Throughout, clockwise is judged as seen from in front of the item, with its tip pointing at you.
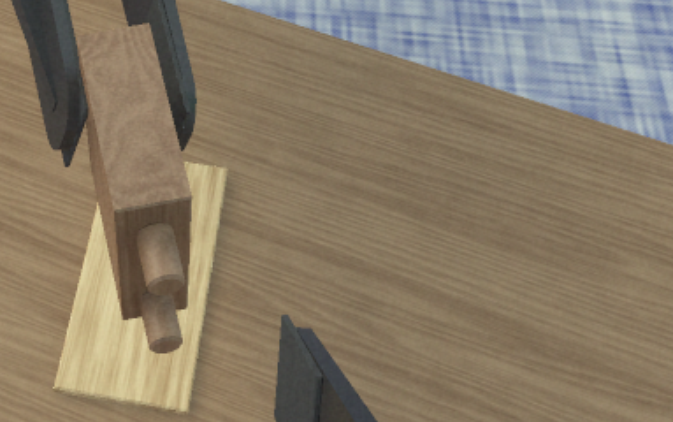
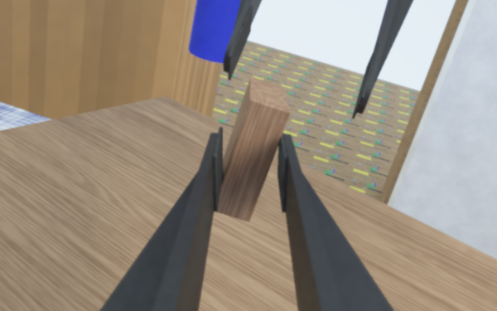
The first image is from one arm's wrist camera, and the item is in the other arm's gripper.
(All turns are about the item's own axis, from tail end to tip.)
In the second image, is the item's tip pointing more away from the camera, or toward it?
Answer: Away
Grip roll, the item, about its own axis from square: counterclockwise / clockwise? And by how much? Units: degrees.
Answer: Counterclockwise, 18°
